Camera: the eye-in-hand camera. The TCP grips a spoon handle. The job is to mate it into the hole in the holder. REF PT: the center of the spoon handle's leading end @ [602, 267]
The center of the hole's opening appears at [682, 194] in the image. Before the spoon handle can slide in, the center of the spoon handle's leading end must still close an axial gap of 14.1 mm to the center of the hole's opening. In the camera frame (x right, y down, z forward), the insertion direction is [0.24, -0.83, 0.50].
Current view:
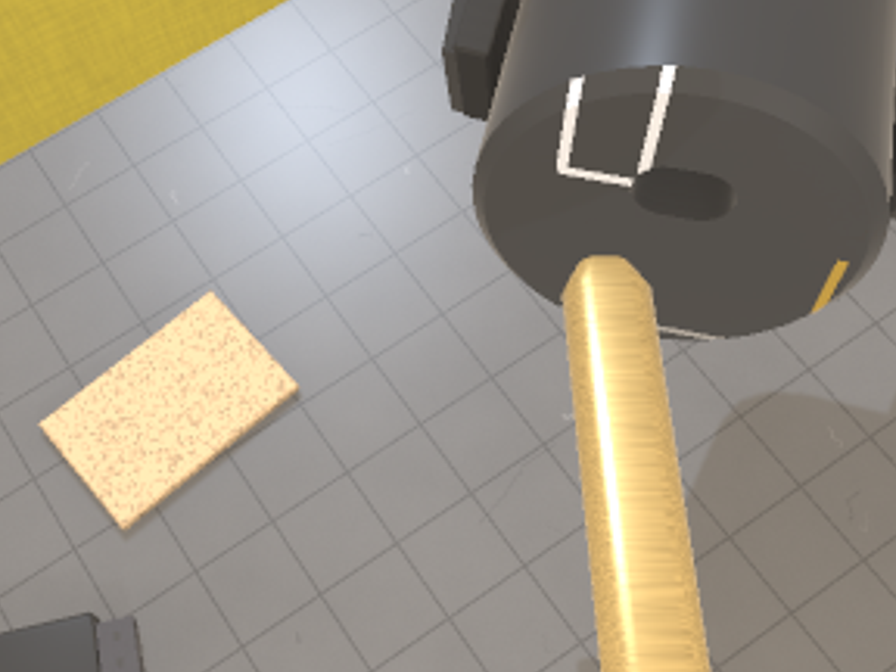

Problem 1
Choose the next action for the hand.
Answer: Swing the spoon handle's tail end 14 deg left, pivoting on its leading end. Move the spoon handle 8 mm right and 2 mm to the far side. Then slide it straight in.
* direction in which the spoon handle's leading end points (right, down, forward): [-0.01, -0.84, 0.54]
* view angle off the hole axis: 49 deg
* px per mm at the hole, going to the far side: 5.5
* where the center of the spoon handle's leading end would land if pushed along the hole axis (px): [620, 176]
